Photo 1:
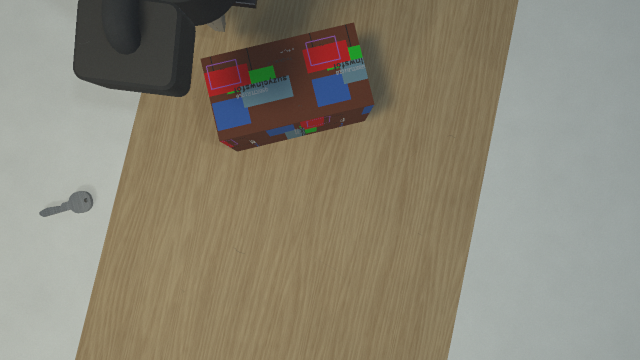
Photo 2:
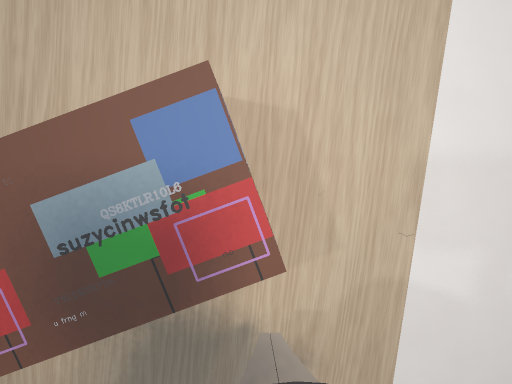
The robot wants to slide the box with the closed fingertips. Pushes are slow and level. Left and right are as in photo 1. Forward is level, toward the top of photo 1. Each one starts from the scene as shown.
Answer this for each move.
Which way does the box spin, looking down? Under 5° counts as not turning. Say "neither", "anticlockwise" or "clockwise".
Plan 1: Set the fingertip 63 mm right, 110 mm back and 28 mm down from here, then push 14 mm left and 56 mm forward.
clockwise
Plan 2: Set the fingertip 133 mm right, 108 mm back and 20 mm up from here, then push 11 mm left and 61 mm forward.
anticlockwise
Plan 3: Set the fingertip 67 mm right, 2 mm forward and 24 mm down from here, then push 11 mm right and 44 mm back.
clockwise
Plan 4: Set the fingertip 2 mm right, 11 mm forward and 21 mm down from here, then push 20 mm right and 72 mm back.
anticlockwise
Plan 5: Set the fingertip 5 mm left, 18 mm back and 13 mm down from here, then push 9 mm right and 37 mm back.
anticlockwise
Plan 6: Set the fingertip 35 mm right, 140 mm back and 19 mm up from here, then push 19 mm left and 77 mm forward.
clockwise
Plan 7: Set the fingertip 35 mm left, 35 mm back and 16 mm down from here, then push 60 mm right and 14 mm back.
neither
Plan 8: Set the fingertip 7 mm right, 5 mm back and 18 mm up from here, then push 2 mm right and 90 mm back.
anticlockwise
